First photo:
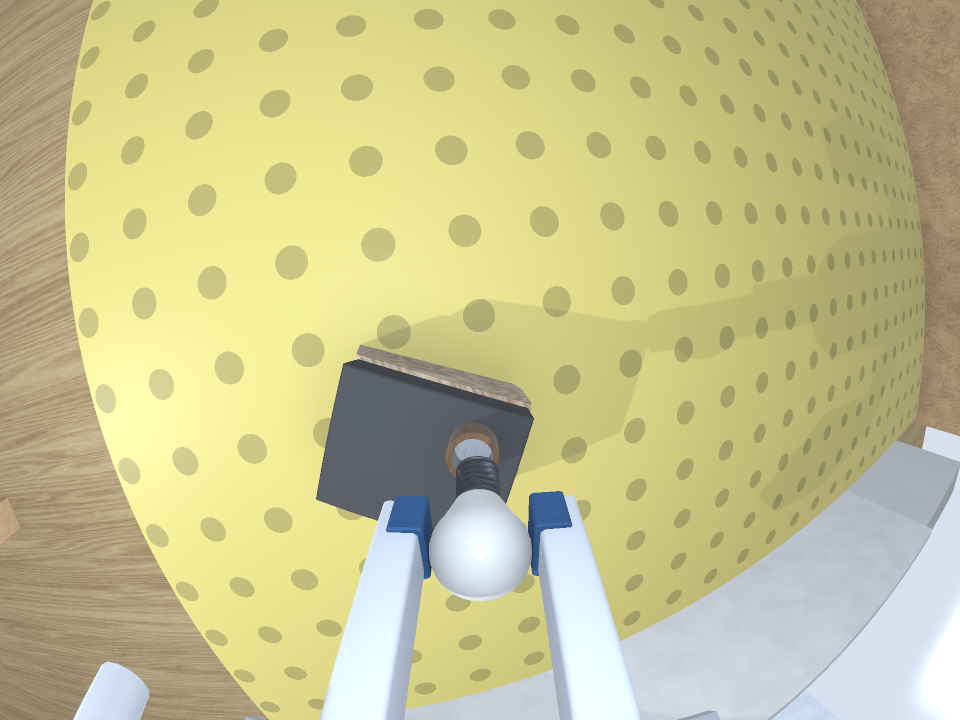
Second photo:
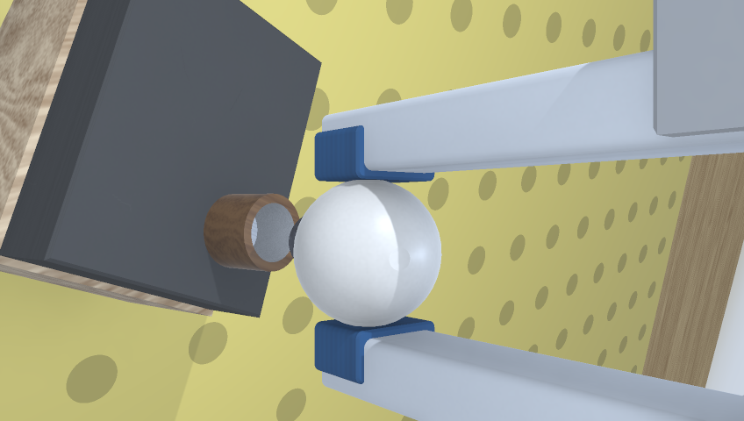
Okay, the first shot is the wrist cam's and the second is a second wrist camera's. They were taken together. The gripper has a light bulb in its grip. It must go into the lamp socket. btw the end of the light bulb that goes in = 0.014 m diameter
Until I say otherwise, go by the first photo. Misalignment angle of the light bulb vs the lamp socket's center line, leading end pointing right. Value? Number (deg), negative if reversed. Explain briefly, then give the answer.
Leading end at x=477, y=469
30 mm back along its center line: x=480, y=548
If it were straight, that would be at x=476, y=508
The difference has a component of 5.5 px right
At about 3.78 px/mm, that's 5.5 / 3.78 = 1.5 mm
Its tail end leans asin(1.5 / 30) = 3° that way, so its leading end points left
=> -3
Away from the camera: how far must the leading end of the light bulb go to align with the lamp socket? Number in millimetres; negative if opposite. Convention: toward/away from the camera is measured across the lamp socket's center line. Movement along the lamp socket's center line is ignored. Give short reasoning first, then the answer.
The first photo: leading end at x=477, y=469, lamp socket at x=472, y=458
The second photo: leading end at x=315, y=241, lamp socket at x=273, y=232
Let g be the gap along the axis, d the offset away from the first photo's camera, and s the offset to the right in the first photo
s ≈ 1.6 mm
In the first photo it looks 3.4 mm out along the axis: 0.32 g + 0.95 d - 0.02 s = 3.4
In the second photo it looks 9.9 mm out along the axis: 0.69 g - 0.72 d - 0.01 s = 9.9
Solving: g = 13.4 mm, d = -0.9 mm
=> 0.9
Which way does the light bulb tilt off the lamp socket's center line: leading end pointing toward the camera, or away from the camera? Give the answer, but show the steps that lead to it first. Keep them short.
If it were straight, the light bulb would be seen about 20° from end-on
It's seen about 49° from end-on
Its tail end leans 49 - 20 = 29° away from the camera, so its leading end points toward the camera
=> toward
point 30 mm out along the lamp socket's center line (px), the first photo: x=471, y=491
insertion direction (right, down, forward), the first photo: [0.00, -0.08, 1.00]
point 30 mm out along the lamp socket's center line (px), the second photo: x=369, y=236
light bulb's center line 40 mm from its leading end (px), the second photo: x=387, y=256
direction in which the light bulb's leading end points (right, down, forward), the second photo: [-0.40, -0.02, 0.92]
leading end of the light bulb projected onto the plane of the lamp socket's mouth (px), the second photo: x=275, y=239
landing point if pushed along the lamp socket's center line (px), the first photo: x=477, y=456
